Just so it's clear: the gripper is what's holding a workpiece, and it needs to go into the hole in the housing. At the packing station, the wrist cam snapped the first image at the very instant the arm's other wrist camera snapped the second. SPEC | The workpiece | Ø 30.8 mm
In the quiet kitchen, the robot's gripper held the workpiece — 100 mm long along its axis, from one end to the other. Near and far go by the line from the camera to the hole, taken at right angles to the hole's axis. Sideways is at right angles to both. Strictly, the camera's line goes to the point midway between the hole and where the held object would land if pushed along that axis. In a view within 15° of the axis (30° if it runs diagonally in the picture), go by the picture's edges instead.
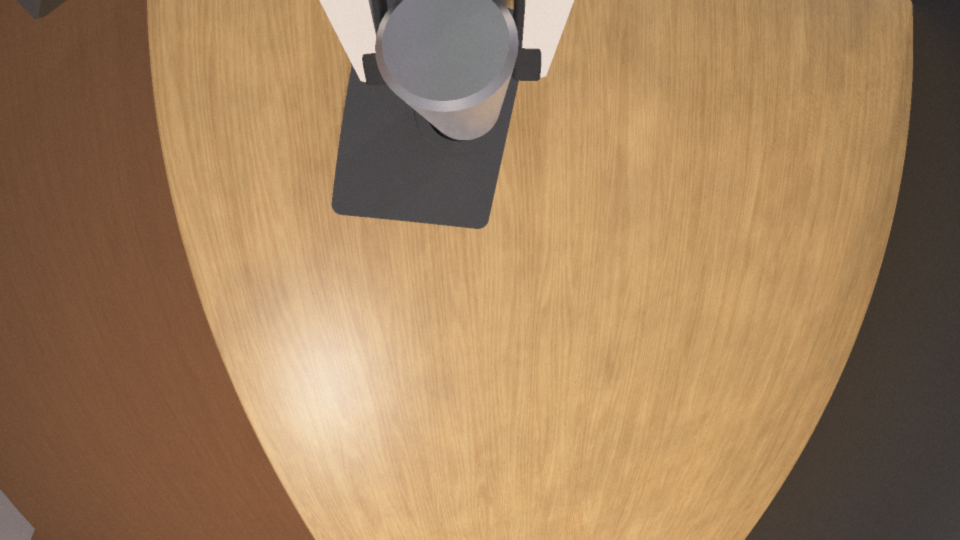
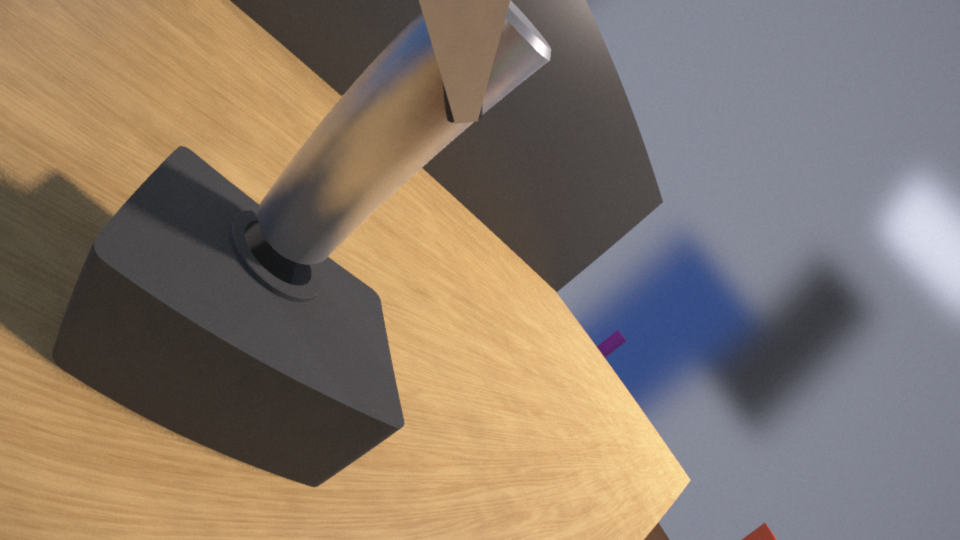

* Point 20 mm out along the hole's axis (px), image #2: (313, 213)
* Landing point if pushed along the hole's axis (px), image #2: (275, 250)
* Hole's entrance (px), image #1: (459, 108)
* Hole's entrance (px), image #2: (279, 251)

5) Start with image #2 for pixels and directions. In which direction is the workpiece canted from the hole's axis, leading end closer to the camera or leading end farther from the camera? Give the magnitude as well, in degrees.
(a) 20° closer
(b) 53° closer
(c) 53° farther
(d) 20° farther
d

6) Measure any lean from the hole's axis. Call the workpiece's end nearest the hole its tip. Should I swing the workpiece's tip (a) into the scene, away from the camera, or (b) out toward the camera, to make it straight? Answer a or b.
b
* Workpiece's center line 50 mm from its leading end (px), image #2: (380, 133)
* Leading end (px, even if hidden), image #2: (294, 228)
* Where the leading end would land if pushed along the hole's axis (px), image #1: (458, 105)
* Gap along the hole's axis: 11.4 mm
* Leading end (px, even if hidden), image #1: (464, 106)

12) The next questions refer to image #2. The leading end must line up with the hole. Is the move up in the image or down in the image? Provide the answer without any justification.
Down
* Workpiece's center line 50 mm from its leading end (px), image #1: (458, 84)
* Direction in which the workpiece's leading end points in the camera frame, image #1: [0.00, -0.24, 0.97]
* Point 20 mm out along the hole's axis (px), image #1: (470, 110)
